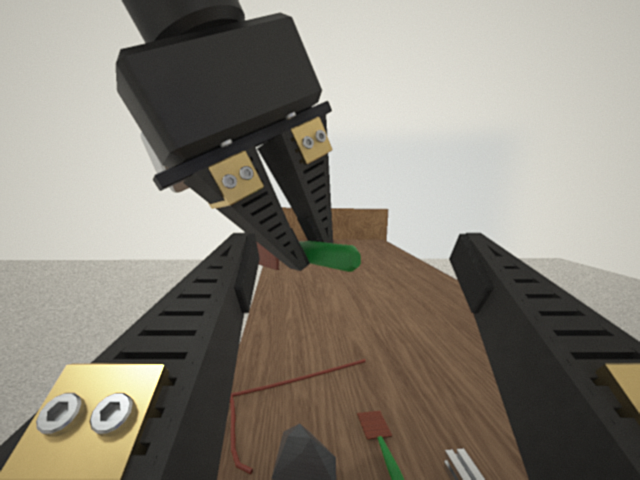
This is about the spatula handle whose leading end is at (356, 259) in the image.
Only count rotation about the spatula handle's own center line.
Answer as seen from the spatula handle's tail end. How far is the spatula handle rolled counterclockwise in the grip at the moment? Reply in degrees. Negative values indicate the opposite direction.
+27
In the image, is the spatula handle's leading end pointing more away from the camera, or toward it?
Toward
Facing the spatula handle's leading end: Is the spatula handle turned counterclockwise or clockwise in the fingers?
Clockwise
